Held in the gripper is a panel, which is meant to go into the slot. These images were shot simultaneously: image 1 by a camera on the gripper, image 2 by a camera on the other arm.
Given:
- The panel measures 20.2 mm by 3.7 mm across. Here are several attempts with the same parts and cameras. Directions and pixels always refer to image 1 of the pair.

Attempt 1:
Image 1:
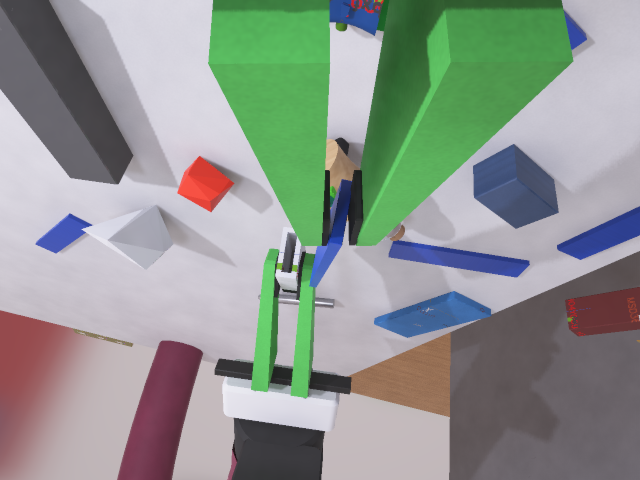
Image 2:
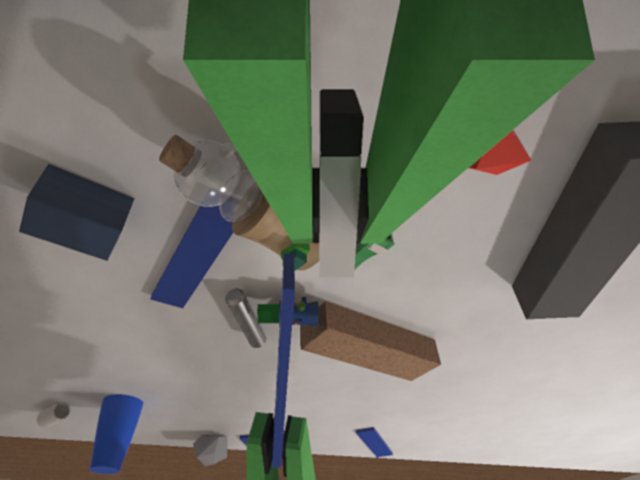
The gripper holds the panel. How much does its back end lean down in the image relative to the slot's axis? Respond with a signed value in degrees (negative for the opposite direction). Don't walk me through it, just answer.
3
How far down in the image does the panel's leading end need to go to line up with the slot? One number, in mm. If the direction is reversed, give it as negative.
-8.9
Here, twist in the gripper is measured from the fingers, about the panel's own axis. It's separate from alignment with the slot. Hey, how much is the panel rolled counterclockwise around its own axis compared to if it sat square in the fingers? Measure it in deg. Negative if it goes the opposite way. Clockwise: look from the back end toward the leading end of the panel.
-11
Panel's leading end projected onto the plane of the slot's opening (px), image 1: (316, 268)
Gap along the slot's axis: 2.0 mm

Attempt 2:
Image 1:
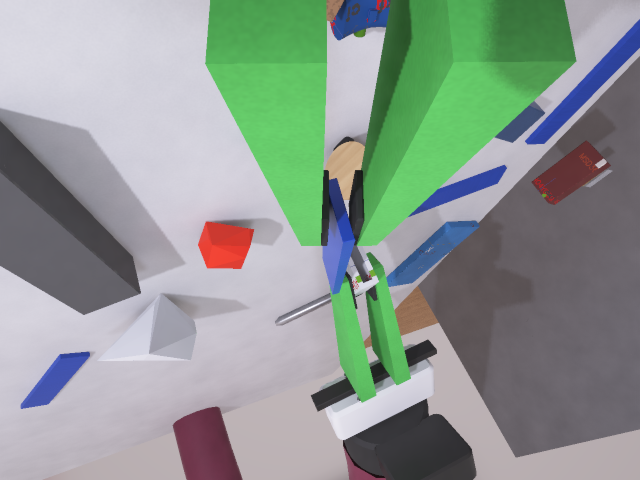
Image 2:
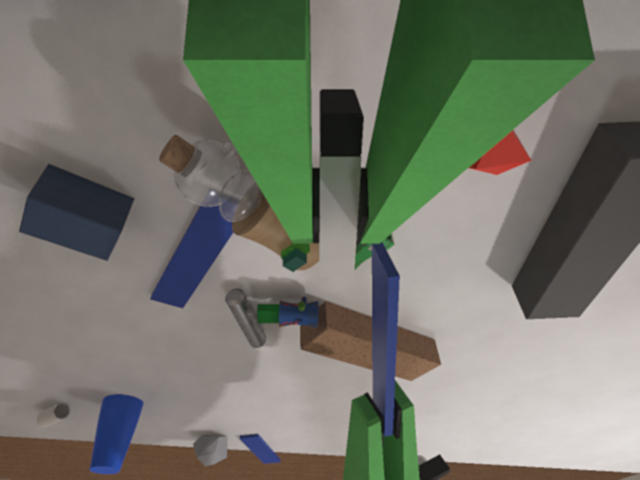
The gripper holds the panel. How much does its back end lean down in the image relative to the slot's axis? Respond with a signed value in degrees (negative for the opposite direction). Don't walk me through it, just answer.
-1
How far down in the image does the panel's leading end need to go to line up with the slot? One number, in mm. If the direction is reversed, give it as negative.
-7.4
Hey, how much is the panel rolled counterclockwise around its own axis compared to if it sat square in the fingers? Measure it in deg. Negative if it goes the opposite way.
14
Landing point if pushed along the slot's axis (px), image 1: (330, 275)
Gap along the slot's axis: 1.3 mm
